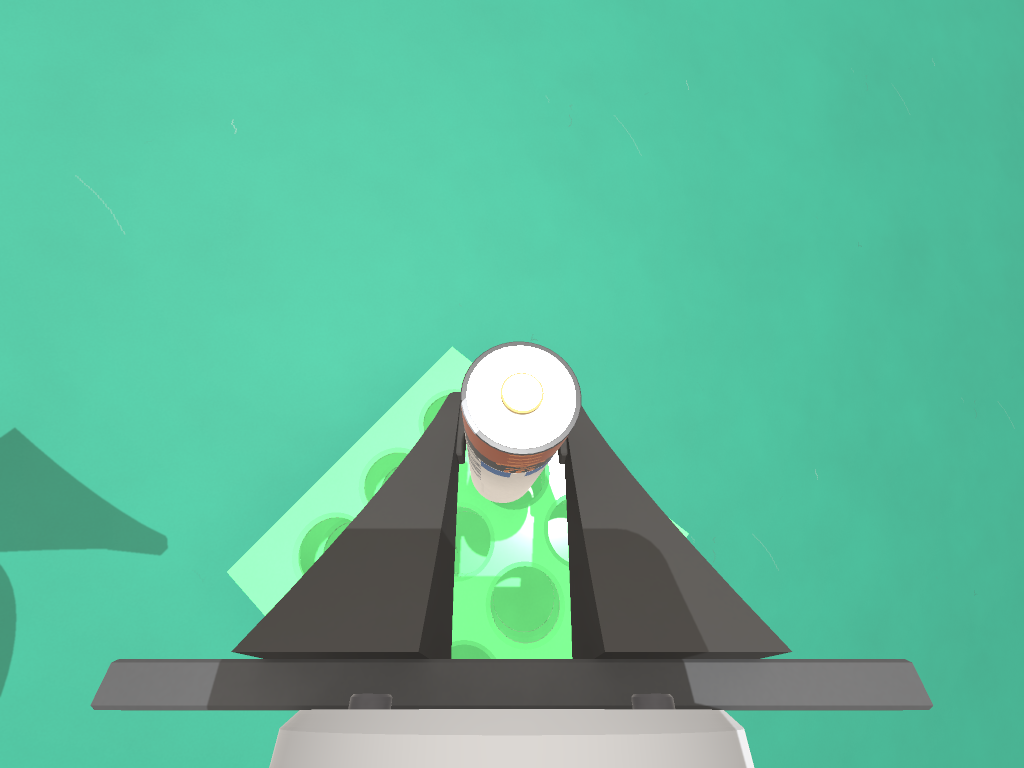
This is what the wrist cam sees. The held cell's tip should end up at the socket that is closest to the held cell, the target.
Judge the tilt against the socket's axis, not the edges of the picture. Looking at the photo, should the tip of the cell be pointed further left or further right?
It should be pointed further right.

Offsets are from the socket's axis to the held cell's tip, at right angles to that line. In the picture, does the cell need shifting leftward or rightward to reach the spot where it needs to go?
It needs shifting rightward.

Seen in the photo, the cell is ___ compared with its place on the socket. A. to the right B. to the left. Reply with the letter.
B
